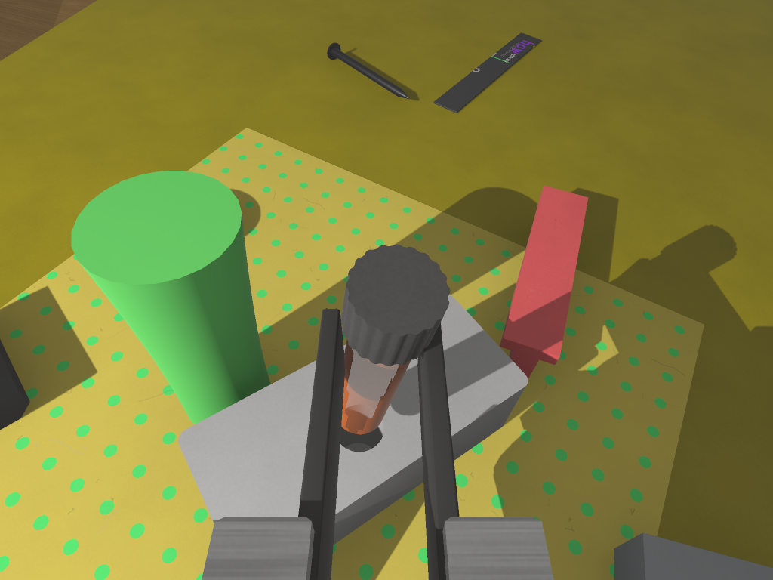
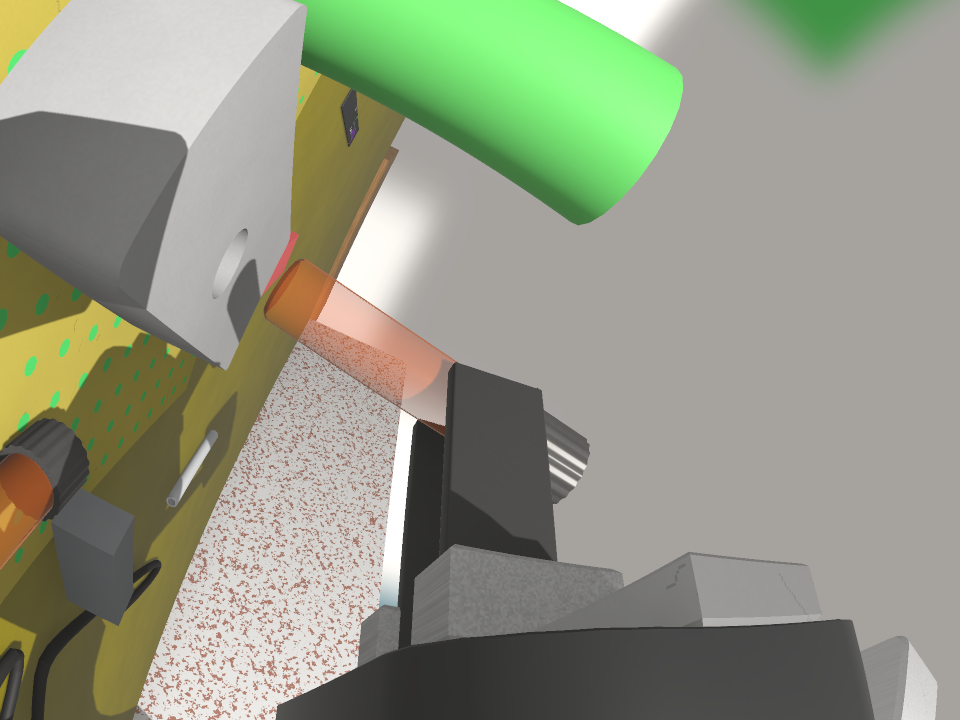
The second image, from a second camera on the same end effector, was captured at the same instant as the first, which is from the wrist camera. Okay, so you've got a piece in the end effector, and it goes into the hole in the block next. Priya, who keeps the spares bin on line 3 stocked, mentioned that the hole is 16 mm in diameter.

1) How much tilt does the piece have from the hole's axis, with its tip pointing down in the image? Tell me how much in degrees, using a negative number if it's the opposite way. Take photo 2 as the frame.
-9.2

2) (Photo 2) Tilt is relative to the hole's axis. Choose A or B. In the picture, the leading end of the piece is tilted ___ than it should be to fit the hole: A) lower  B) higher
B

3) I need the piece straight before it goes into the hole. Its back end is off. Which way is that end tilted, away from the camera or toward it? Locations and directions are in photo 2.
Toward the camera.
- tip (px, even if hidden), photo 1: [359, 410]
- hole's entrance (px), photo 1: [359, 427]
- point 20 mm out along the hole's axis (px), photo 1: [360, 399]
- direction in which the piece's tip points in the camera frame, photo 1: [-0.14, 0.49, 0.86]
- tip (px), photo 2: [281, 286]
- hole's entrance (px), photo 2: [230, 263]
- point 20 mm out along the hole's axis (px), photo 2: [314, 302]
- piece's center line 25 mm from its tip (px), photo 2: [380, 353]
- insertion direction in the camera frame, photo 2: [-0.87, -0.40, -0.28]
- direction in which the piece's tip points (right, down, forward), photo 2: [-0.81, -0.55, -0.22]
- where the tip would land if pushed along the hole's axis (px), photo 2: [230, 262]
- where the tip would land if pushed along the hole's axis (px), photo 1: [358, 427]

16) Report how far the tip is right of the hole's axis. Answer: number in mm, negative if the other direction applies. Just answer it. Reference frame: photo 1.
-0.2
